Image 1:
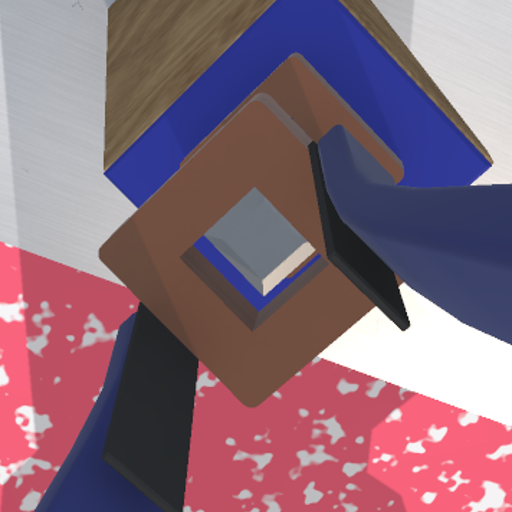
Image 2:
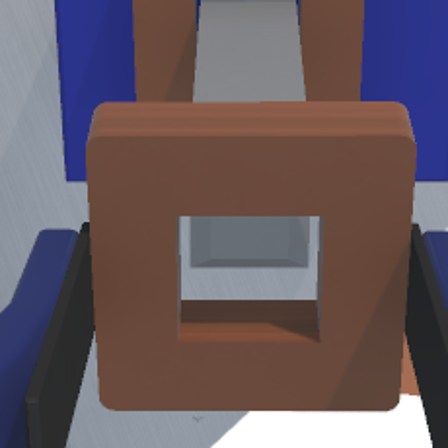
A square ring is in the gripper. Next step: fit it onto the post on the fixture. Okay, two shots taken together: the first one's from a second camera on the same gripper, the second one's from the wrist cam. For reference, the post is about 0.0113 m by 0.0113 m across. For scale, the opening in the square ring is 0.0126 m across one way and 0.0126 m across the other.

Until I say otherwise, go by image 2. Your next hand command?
It's lined up and straight, so push it straight on.

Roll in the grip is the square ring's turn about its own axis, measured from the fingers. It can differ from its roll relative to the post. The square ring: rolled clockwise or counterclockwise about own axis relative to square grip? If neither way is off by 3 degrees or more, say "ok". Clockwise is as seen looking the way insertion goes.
ok
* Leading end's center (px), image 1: x=260, y=244
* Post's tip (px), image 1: x=263, y=241
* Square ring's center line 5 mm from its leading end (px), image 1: x=255, y=254
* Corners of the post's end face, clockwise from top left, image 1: x=222, y=239, x=264, y=201, x=304, y=242, x=262, y=280
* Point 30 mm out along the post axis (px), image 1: x=234, y=317
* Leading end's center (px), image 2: x=249, y=240
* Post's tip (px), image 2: x=249, y=224
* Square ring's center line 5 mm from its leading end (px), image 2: x=249, y=266
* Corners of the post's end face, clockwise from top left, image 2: x=210, y=189, x=289, y=189, x=288, y=259, x=210, y=259
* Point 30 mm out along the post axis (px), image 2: x=251, y=408
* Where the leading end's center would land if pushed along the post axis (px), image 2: x=249, y=227
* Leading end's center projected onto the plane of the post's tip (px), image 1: x=261, y=239
